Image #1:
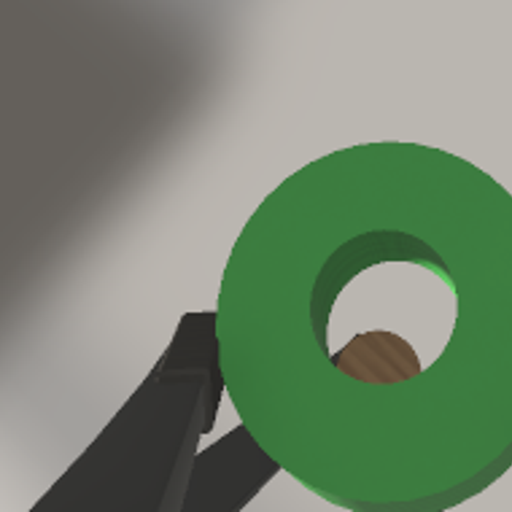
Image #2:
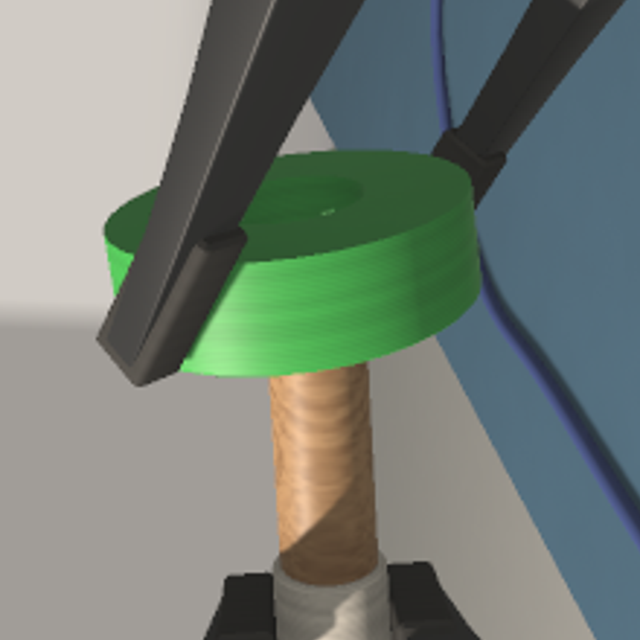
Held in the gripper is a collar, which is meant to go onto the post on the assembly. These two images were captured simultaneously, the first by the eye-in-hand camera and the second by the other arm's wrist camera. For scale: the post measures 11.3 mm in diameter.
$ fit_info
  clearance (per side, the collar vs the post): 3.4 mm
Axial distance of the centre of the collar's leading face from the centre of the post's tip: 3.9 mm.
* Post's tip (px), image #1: [378, 375]
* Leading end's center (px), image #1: [395, 331]
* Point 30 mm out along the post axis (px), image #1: [373, 302]
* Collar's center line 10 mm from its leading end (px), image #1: [385, 308]
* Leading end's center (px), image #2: [300, 297]
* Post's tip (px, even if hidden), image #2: [316, 341]
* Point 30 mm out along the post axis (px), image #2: [301, 76]
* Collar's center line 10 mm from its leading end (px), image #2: [288, 215]
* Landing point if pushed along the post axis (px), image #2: [302, 329]
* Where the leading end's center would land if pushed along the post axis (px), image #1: [395, 339]
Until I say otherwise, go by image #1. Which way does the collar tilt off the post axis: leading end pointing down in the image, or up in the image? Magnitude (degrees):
Up, 1 degree
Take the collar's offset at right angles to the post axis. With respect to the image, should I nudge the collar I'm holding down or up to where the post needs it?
down
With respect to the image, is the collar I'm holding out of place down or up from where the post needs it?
up
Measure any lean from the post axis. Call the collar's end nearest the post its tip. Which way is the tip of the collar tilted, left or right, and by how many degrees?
Right, 7 degrees
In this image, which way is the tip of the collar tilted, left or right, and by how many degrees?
Right, 7 degrees
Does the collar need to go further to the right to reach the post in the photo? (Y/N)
N
